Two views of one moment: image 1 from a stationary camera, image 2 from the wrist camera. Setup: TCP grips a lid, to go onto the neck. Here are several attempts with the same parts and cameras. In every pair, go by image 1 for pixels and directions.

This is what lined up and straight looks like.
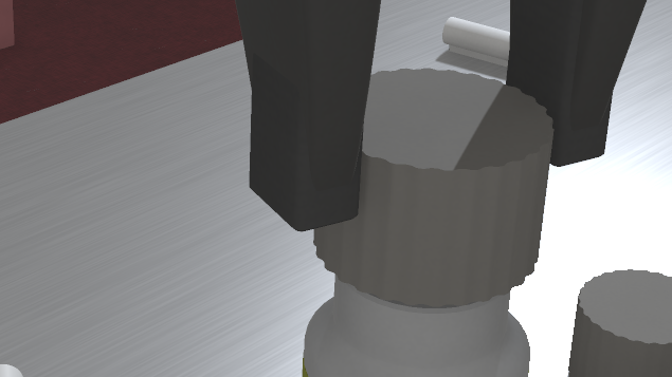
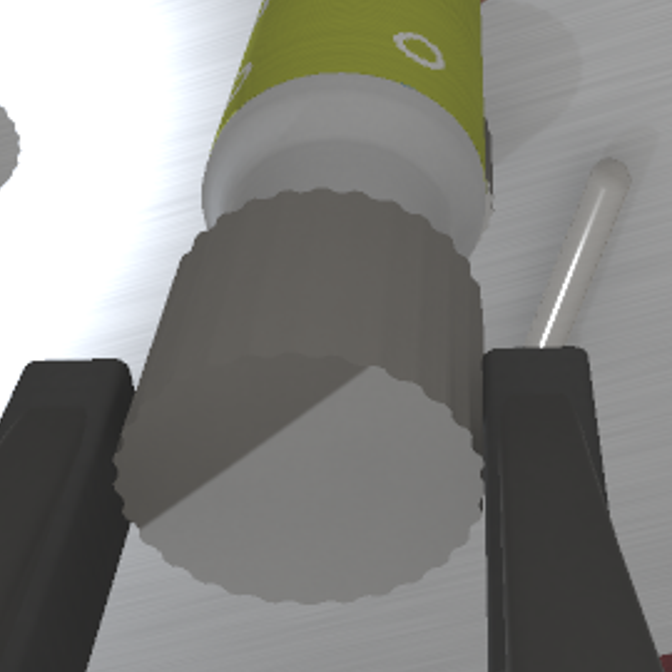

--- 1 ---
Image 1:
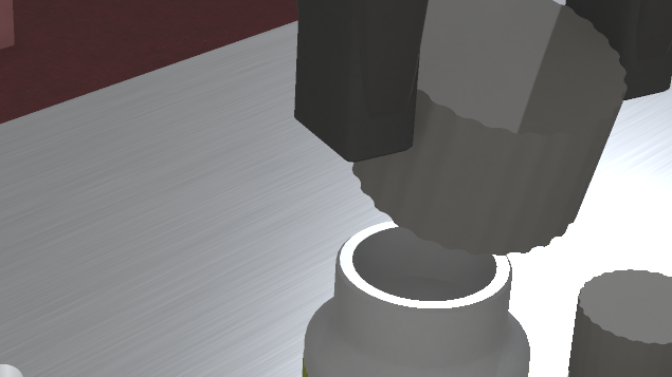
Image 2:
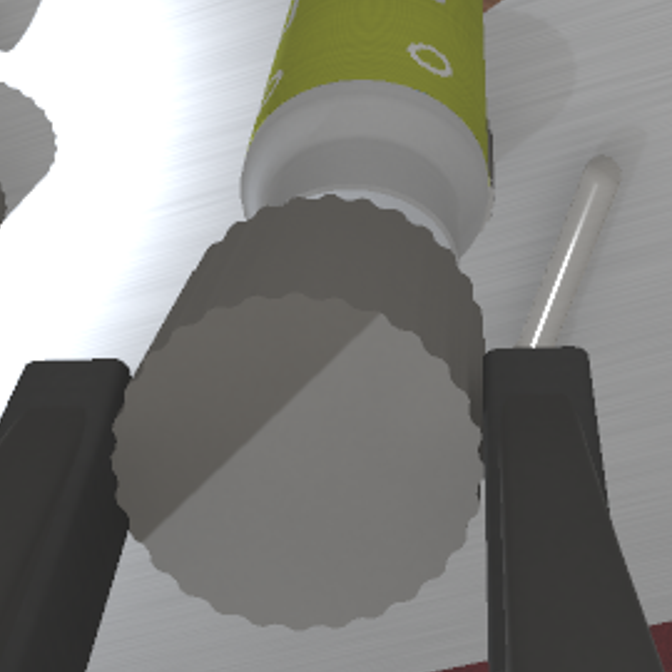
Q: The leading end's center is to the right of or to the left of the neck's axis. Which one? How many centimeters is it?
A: Right, 0.5 cm
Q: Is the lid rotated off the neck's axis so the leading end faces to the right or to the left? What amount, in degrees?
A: Left, 9.9 deg
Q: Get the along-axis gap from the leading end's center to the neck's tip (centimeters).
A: 1.8 cm

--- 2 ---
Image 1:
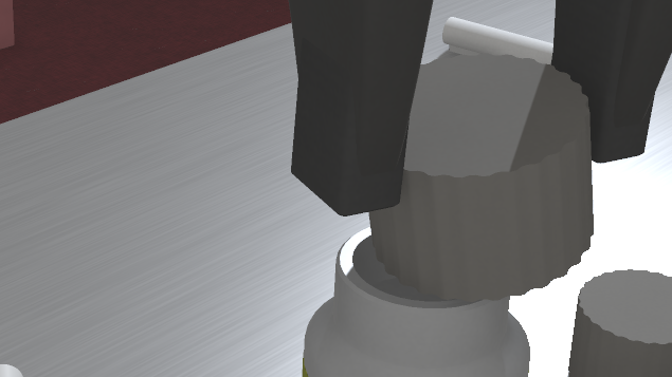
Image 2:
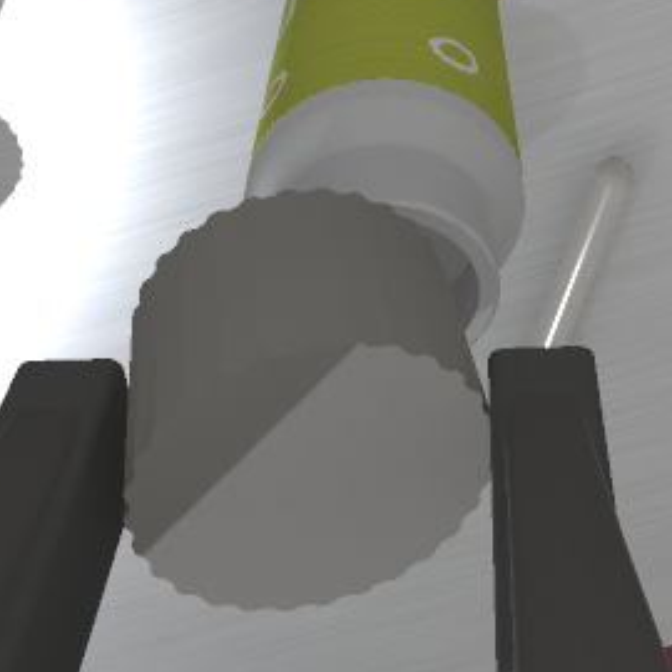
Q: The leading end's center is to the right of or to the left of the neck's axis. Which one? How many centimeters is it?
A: Right, 0.8 cm
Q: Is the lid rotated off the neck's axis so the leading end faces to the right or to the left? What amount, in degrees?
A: Right, 8.7 deg
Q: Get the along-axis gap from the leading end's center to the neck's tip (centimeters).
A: 0.4 cm

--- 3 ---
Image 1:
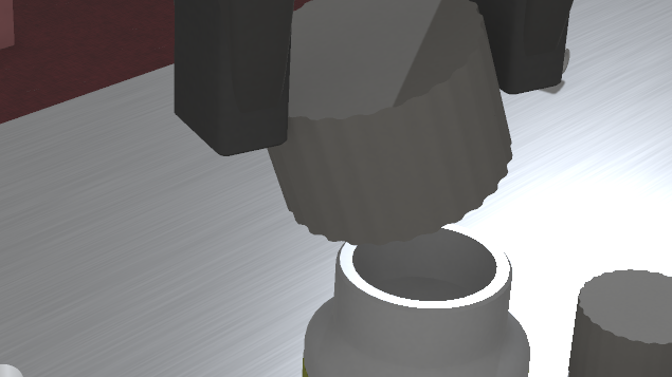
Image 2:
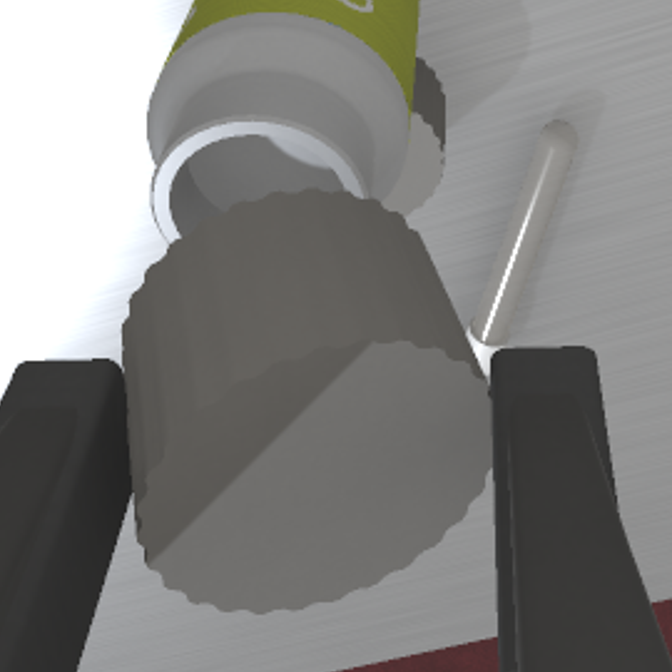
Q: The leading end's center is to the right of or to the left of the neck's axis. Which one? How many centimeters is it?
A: Left, 0.5 cm
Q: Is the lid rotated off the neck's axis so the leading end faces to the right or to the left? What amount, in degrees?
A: Right, 16.1 deg
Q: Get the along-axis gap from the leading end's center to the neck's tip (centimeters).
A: 1.6 cm

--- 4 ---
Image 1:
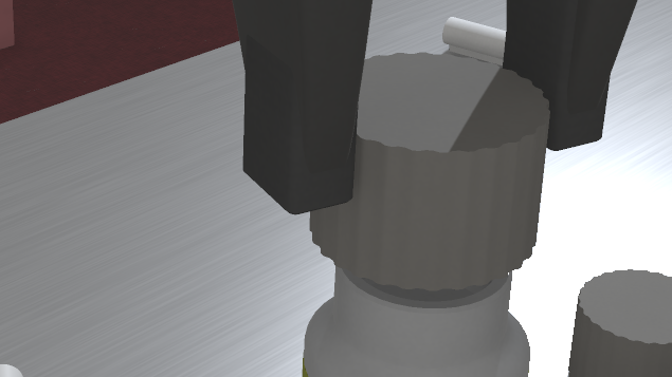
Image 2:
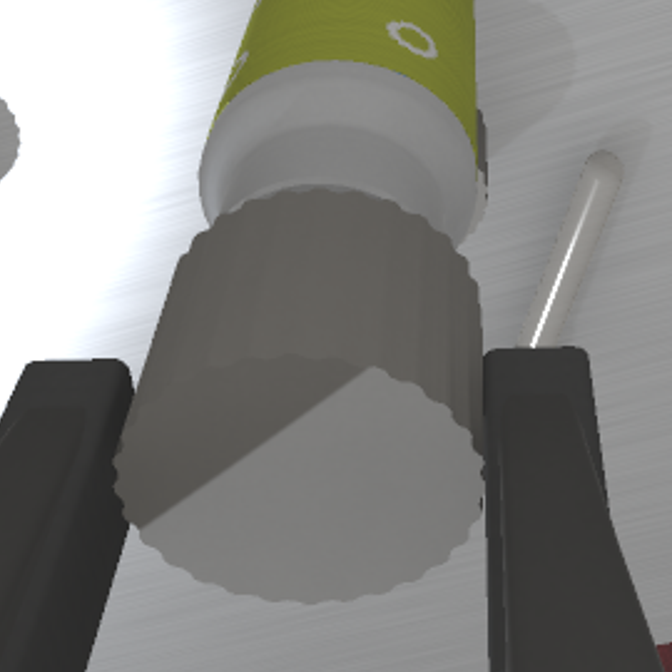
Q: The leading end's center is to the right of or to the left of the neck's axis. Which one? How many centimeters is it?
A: Left, 0.1 cm
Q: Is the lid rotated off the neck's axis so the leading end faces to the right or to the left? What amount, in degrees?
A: Right, 0.6 deg
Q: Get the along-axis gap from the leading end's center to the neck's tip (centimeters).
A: 0.6 cm
